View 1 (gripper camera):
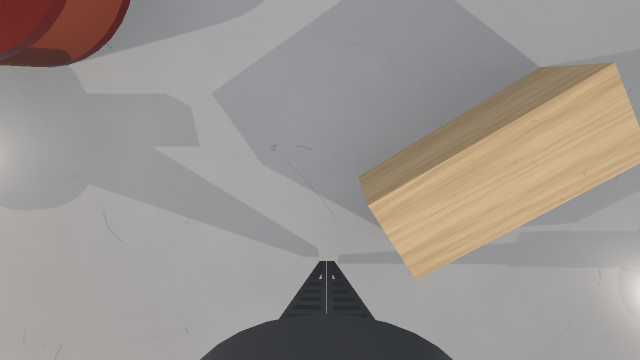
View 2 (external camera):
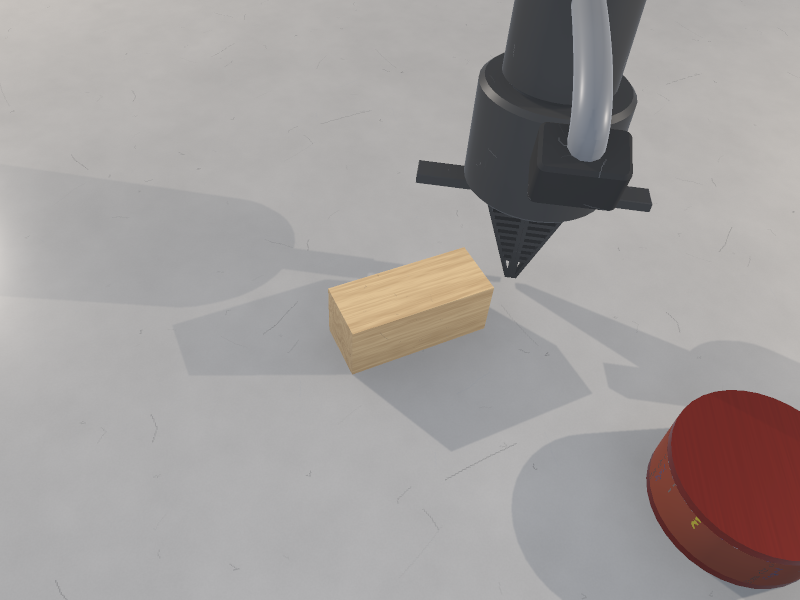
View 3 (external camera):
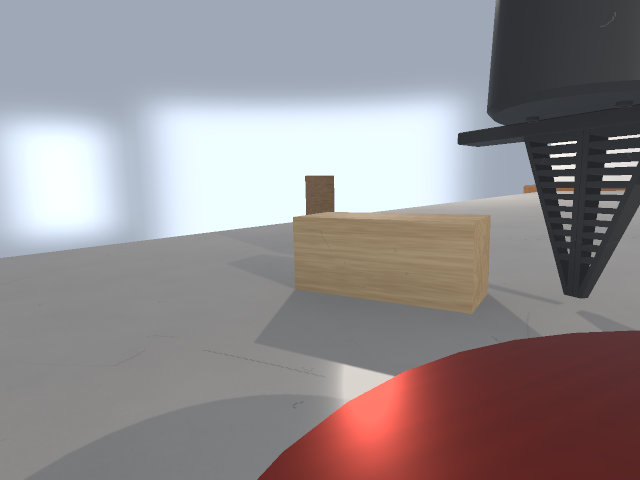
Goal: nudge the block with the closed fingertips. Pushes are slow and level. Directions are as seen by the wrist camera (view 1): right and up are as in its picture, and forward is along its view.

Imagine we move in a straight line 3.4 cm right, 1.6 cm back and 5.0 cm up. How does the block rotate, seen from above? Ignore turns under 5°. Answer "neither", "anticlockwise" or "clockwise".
clockwise
